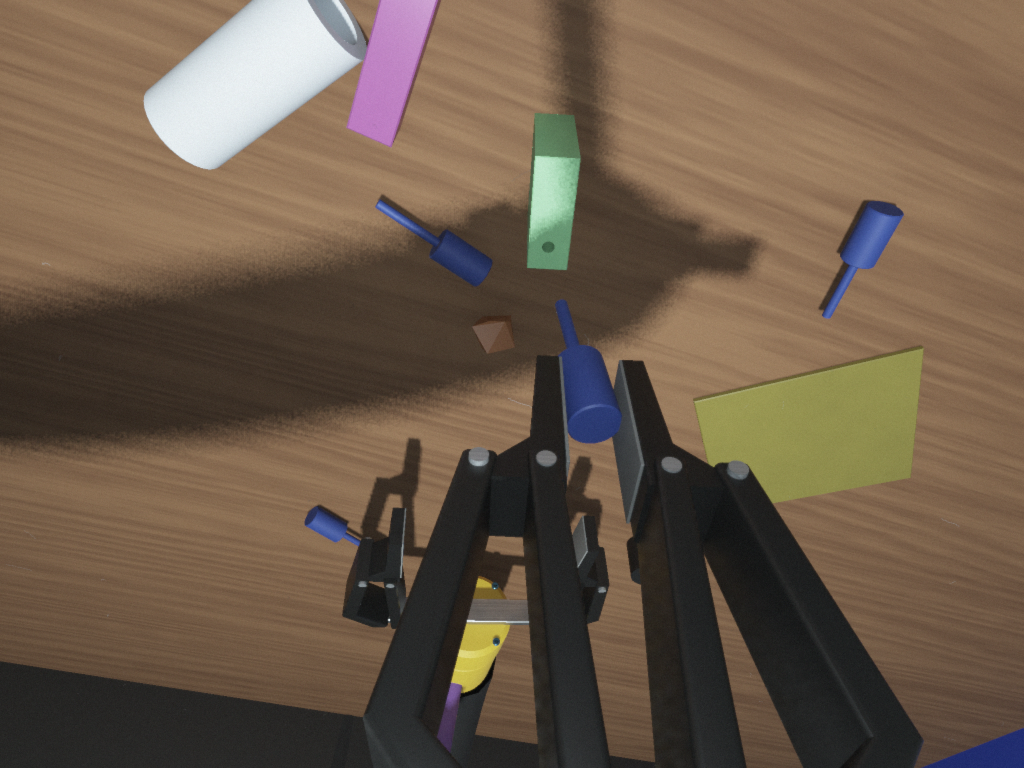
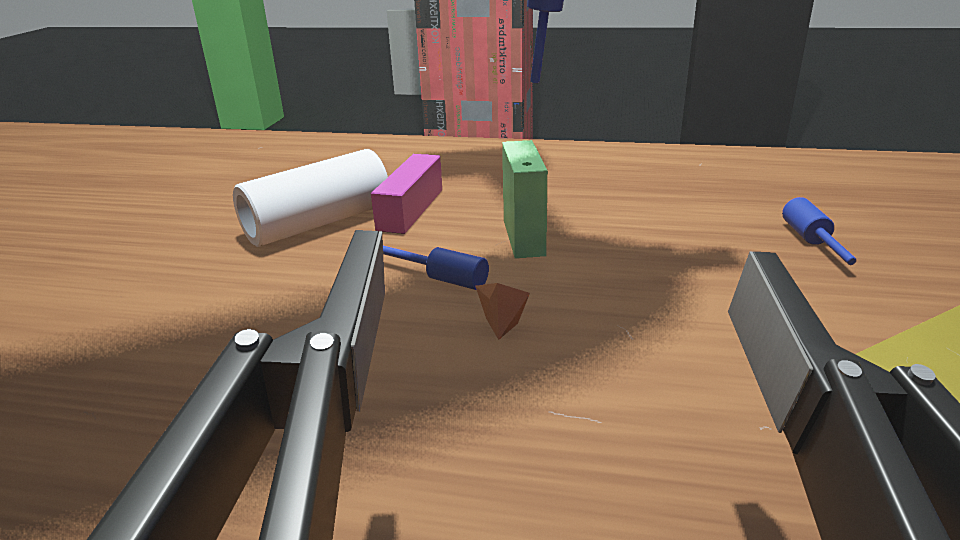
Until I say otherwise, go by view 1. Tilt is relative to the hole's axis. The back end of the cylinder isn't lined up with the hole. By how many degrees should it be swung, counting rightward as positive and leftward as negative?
-7.2°
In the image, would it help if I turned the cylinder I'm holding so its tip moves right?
Yes
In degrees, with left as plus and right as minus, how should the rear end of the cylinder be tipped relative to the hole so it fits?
+7.2°
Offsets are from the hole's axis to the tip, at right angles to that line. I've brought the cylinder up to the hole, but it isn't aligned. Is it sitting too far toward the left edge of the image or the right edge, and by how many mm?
The right edge, 3.5 mm
